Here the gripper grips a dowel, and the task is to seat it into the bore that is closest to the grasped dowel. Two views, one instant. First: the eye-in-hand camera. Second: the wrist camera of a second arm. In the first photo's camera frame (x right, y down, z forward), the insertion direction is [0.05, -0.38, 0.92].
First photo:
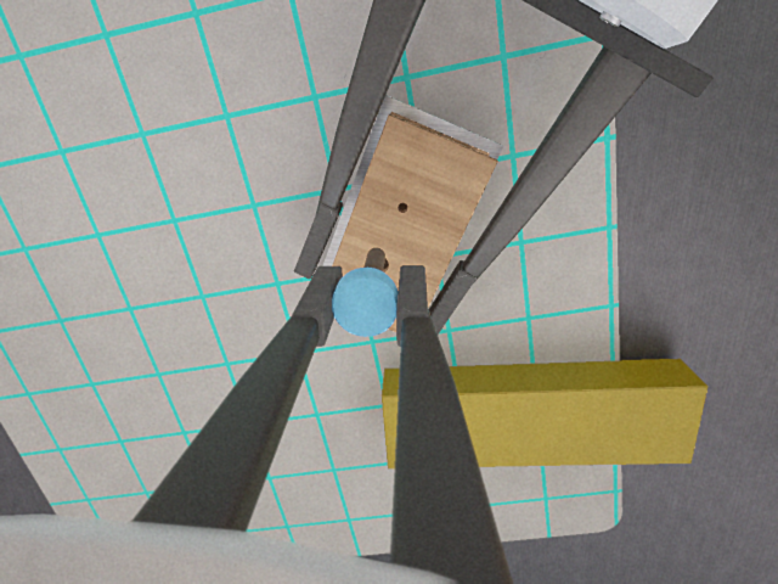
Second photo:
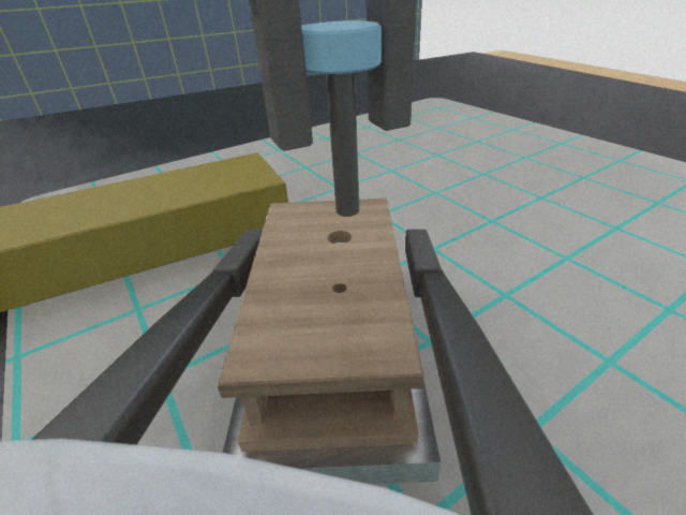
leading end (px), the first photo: [376, 256]
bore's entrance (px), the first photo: [379, 264]
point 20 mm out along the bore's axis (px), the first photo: [375, 285]
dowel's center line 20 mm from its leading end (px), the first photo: [371, 277]
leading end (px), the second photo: [347, 211]
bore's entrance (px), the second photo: [339, 237]
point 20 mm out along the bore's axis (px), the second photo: [334, 171]
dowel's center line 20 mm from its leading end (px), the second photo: [343, 133]
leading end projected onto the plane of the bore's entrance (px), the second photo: [349, 250]
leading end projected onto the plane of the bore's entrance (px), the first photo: [378, 245]

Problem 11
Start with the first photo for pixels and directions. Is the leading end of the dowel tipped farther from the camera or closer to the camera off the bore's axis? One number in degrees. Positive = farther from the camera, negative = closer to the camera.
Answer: 0

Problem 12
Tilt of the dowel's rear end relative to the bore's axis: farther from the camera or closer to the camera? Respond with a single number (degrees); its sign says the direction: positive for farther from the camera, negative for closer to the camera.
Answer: 0

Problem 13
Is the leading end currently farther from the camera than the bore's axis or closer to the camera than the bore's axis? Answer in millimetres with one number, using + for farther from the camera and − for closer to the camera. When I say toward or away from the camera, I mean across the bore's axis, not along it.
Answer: -7

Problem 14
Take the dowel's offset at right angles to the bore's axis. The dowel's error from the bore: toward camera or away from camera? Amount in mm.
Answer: Toward camera, 7 mm.
